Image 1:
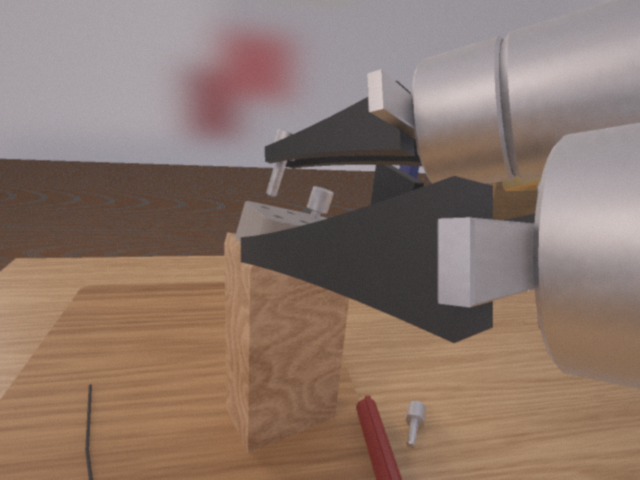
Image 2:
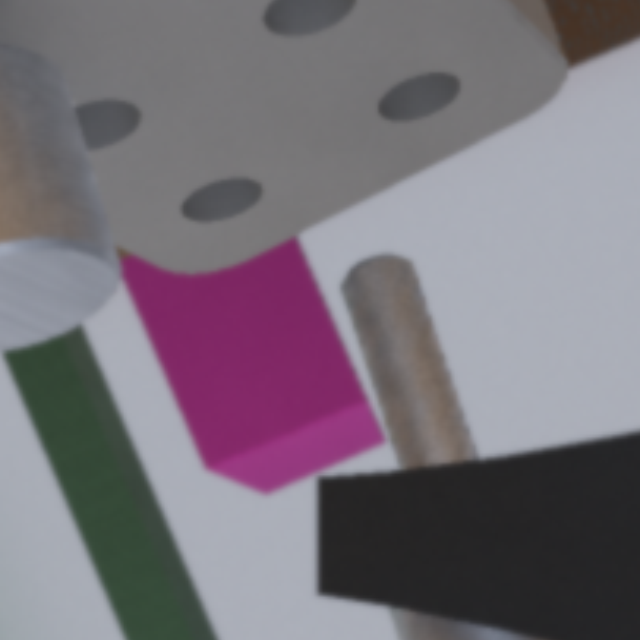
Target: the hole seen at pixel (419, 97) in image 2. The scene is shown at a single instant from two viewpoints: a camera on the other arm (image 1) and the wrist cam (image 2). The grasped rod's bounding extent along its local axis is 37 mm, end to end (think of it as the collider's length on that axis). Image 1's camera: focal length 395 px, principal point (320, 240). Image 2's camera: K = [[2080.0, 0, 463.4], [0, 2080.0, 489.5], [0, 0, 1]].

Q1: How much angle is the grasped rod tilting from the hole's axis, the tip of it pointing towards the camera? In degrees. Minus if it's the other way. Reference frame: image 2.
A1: 0.0
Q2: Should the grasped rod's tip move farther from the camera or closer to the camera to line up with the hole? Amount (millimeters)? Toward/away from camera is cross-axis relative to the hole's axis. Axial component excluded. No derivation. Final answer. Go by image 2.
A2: Closer, 6.4 mm
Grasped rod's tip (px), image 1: (270, 195)
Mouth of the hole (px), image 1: (278, 217)
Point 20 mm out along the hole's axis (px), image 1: (288, 183)
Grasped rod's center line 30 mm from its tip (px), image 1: (286, 145)
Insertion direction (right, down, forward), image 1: [-0.31, 0.93, 0.21]
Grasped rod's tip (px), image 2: (374, 267)
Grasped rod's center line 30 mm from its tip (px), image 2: (491, 620)
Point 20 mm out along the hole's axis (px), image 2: (499, 326)
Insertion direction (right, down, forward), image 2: [-0.30, -0.90, 0.30]
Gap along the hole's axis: 9.4 mm
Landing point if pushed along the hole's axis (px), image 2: (340, 164)
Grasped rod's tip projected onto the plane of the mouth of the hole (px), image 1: (266, 211)
